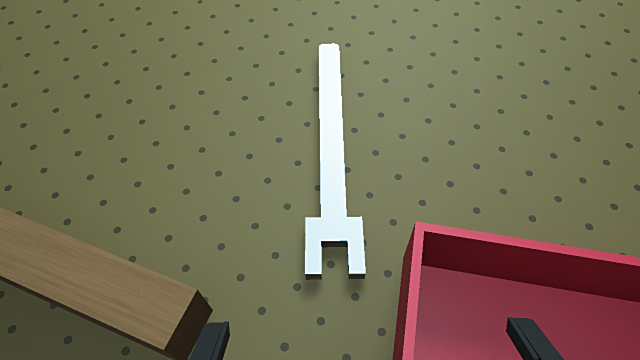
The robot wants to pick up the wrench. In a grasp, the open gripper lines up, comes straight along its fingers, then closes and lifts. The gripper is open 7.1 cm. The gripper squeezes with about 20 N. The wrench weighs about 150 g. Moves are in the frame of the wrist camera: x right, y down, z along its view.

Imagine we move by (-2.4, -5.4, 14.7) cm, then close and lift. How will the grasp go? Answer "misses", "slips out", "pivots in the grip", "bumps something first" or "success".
success
